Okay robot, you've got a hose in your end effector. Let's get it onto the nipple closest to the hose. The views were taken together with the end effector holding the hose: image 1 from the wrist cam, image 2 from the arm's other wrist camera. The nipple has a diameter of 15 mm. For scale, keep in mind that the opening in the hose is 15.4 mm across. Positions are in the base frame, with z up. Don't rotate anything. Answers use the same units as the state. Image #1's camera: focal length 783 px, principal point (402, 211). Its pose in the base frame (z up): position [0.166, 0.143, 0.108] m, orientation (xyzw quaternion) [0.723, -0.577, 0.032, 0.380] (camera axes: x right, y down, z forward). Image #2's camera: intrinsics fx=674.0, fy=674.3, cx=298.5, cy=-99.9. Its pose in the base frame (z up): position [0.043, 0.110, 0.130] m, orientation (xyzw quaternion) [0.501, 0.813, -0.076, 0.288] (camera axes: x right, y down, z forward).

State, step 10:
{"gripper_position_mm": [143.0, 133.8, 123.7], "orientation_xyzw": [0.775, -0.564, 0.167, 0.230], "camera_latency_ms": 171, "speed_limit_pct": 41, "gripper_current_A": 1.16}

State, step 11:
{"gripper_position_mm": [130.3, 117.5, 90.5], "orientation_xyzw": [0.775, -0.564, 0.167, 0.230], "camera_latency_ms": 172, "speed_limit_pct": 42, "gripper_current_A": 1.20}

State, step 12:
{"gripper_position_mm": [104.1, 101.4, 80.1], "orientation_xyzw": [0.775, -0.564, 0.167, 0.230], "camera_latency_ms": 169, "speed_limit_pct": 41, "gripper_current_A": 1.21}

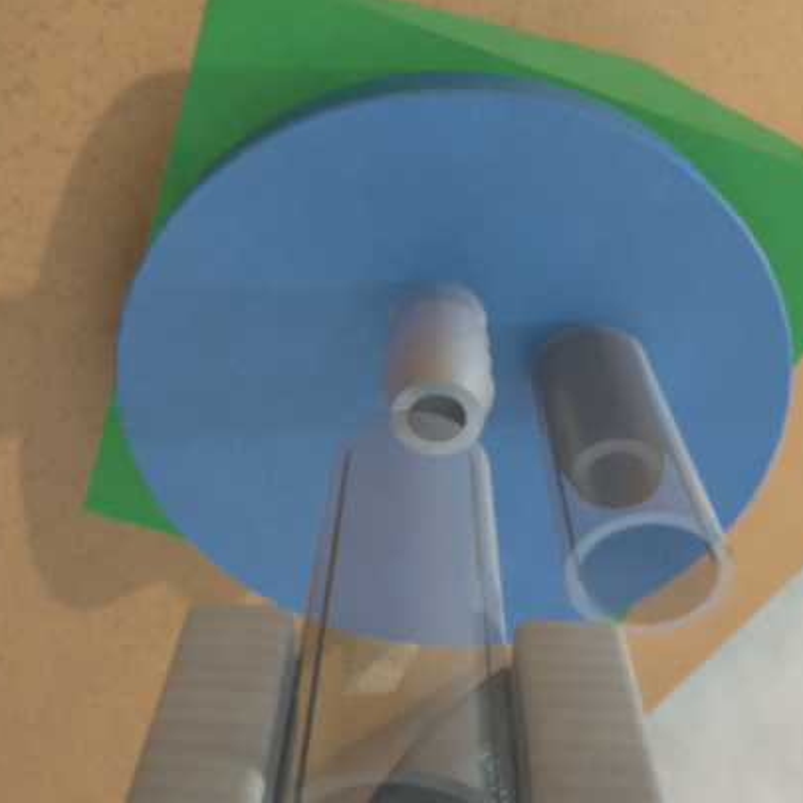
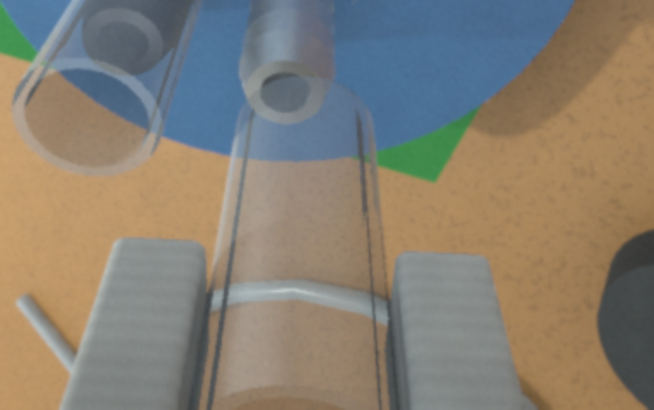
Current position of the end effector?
[104.1, 101.4, 80.1]
